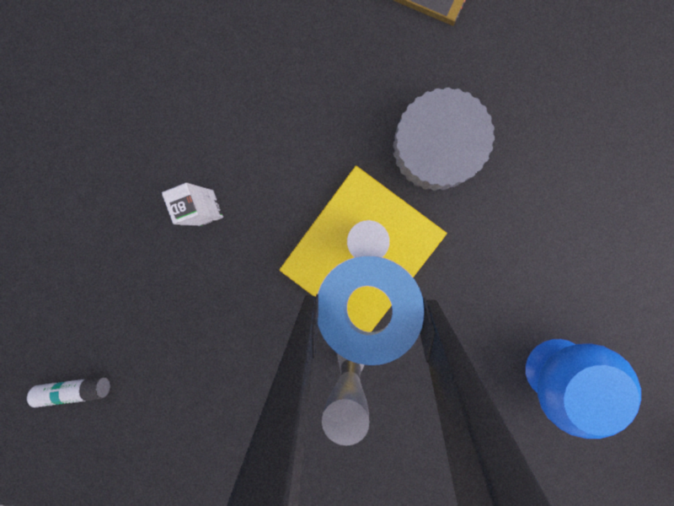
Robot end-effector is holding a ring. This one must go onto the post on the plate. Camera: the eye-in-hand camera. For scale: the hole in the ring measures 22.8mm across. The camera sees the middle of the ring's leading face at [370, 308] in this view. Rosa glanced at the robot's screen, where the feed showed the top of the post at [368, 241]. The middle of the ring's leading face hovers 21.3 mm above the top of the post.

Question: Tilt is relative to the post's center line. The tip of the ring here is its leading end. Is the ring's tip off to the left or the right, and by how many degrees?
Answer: The right, 9°
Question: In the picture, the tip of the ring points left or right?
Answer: right
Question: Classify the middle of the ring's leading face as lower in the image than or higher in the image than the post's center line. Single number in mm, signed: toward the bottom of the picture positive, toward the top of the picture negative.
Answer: 31.6
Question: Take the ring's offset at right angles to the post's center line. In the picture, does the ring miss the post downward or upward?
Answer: It misses downward in the picture.
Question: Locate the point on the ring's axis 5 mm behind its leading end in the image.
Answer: [368, 309]
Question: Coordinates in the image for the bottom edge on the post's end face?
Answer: [368, 262]
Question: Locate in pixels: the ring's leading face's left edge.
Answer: [319, 306]
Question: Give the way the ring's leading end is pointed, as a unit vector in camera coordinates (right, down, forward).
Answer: [0.23, 0.00, 0.97]
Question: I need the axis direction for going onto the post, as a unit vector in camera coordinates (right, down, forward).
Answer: [0.07, -0.05, 1.00]
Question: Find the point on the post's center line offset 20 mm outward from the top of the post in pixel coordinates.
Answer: [368, 242]
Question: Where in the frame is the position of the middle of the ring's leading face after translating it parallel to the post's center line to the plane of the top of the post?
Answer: [369, 300]
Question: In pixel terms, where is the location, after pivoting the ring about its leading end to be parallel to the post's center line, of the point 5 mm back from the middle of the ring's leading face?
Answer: [370, 310]
